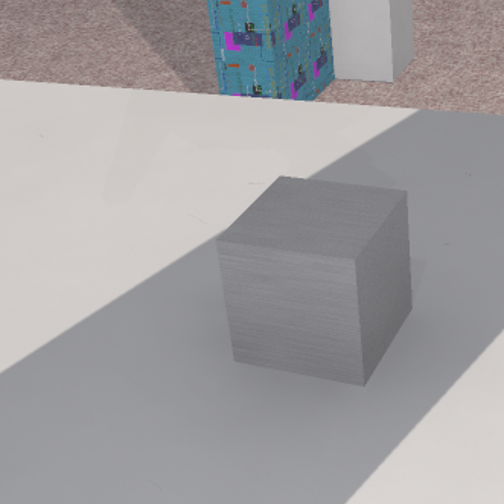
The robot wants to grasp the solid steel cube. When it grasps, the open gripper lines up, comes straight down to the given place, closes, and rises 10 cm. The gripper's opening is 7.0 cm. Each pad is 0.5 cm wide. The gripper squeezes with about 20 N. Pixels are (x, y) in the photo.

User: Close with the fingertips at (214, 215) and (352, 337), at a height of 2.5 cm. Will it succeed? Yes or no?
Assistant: No
